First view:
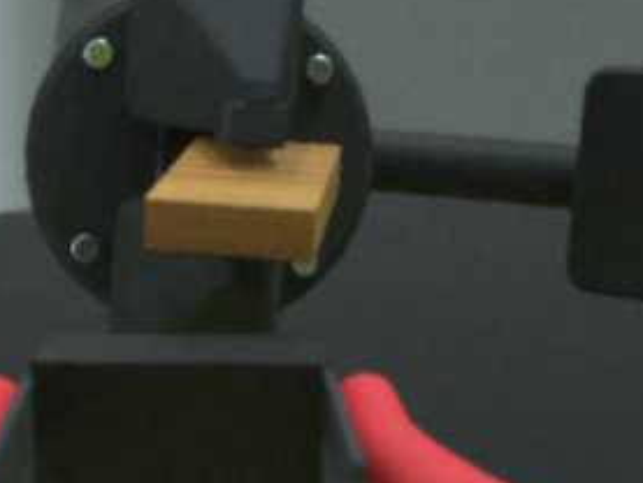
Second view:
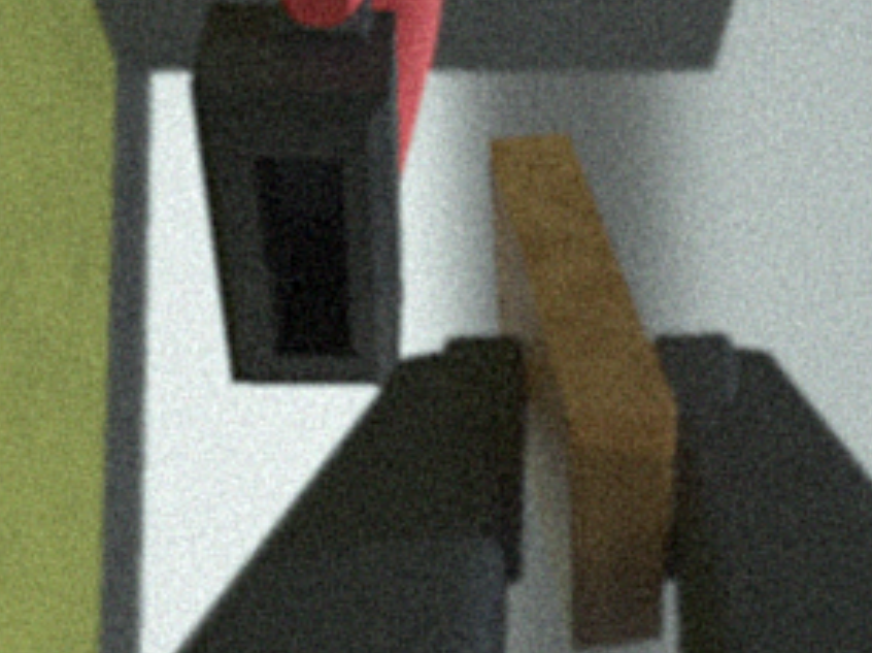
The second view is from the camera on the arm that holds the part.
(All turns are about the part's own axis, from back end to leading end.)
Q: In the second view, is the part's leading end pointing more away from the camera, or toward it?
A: Away
